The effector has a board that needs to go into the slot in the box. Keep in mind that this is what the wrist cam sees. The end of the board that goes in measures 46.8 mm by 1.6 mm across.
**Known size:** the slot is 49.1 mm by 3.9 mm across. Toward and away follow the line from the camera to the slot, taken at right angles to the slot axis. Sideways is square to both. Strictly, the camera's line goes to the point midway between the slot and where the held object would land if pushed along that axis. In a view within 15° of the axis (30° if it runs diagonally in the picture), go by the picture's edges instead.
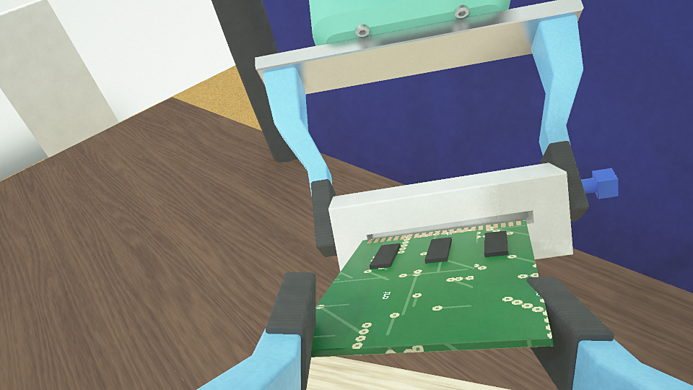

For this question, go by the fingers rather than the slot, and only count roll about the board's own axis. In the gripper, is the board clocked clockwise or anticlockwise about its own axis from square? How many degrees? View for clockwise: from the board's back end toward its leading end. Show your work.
Across its leading end, its midline runs from (364,242) to (524,222)
Square in the fingers, that would run from (363,224) to (525,241)
So it's rolled about 14° anticlockwise
Answer: anticlockwise, 14°
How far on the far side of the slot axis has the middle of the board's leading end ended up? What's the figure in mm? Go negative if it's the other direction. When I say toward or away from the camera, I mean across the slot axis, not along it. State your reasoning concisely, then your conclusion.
Leading end at (440,233), slot at (449,229)
Gap along the axis ≈ 4.9 mm
Pushed straight in, it lands at (438,228)
Its miss has a component of 4.8 px nearer to the camera
Scale that way ≈ 3.22 px/mm
Offset = 4.8 / 3.22 = 1.5 mm
Answer: -1.5
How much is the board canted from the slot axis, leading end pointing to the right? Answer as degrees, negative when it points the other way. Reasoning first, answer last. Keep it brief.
Leading end at (440,233)
50 mm back along its center line: (416,316)
If it were straight, that would be at (472,313)
The difference has a component of 52.2 px to the left
At about 5.23 px/mm, that's 52.2 / 5.23 = 10.0 mm
Its back end leans asin(10.0 / 50) = 12° that way, so its leading end points to the right
Answer: 12
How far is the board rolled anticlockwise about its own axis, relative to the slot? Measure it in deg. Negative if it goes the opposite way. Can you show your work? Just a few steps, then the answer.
Across its leading end, its midline runs from (364,242) to (524,222)
Matched to the slot, that would run from (364,239) to (525,226)
So it's rolled about 3° anticlockwise
Answer: 3
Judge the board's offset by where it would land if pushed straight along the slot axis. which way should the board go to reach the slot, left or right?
right
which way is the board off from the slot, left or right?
left
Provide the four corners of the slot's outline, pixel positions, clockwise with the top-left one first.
(366,234), (532,210), (534,223), (368,247)
